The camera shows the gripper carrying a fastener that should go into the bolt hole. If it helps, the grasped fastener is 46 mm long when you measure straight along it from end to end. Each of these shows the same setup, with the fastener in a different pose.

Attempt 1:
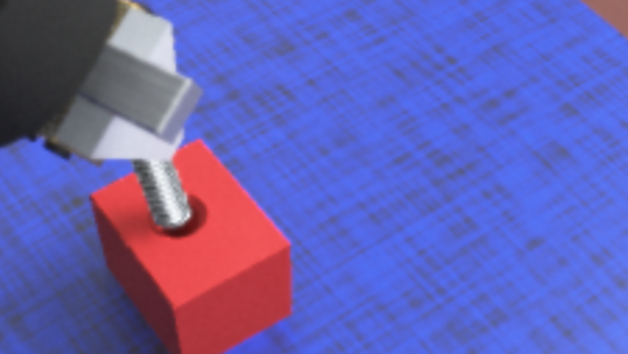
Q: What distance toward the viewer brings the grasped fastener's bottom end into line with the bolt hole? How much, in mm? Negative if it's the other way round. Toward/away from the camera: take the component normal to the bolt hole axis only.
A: -1.3
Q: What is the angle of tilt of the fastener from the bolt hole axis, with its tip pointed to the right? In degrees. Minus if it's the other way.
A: 9.2
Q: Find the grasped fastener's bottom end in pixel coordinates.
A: (172, 215)
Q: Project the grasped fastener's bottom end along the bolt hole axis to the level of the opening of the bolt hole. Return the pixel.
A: (173, 220)
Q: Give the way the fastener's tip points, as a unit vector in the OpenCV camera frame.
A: [0.18, 0.54, 0.82]
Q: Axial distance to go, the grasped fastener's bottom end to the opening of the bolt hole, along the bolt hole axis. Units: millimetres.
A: 2.0 mm

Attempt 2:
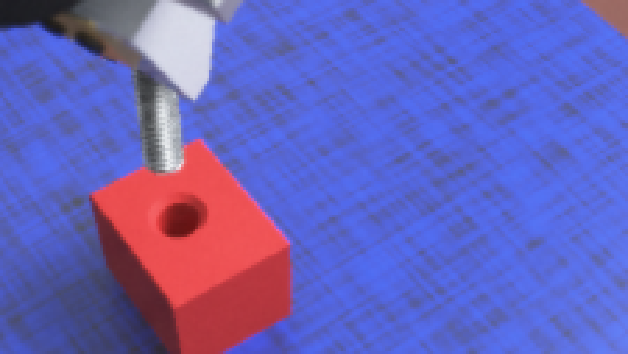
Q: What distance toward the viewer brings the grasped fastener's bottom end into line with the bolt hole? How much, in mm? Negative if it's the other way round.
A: -1.2
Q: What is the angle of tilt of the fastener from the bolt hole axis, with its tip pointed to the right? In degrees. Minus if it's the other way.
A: -1.4
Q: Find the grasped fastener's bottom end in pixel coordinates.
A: (164, 161)
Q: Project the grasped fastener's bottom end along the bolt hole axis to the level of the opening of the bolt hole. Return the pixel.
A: (173, 220)
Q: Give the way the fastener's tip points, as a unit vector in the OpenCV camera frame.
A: [-0.01, 0.53, 0.85]
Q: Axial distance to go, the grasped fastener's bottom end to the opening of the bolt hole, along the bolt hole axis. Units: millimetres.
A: 22.7 mm

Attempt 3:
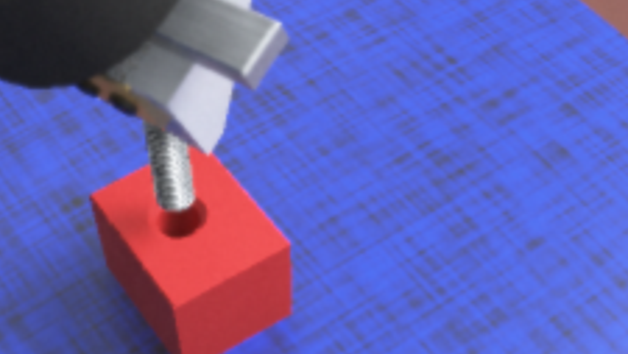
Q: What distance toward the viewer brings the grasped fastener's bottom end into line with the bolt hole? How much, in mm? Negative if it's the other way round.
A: 0.0
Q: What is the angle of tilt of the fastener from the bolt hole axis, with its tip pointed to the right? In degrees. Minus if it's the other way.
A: 0.0
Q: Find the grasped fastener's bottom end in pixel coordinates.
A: (175, 197)
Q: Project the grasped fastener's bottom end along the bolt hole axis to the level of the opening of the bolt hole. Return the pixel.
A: (177, 215)
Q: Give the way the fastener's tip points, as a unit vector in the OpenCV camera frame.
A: [0.00, 0.44, 0.90]
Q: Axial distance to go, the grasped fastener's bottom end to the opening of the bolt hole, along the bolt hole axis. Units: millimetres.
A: 7.4 mm
